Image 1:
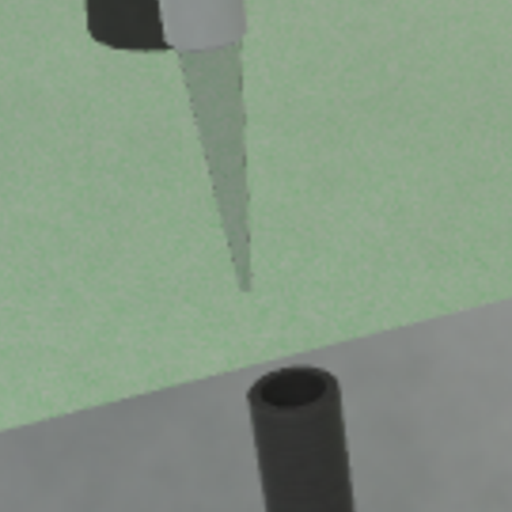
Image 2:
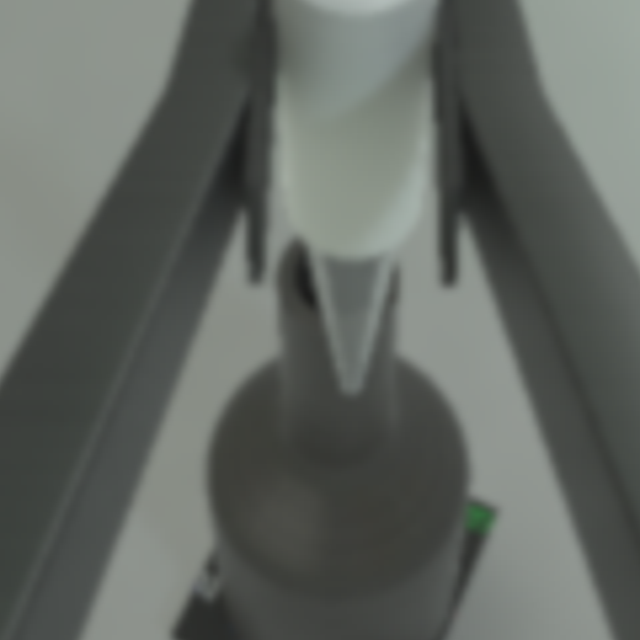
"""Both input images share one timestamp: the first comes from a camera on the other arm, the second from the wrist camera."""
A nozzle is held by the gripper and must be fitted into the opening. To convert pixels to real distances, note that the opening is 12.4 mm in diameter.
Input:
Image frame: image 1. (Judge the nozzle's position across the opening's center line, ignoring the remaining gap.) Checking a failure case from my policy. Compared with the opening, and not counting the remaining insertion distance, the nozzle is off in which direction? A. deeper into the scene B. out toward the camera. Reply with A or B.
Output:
A
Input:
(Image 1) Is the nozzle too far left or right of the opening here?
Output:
left
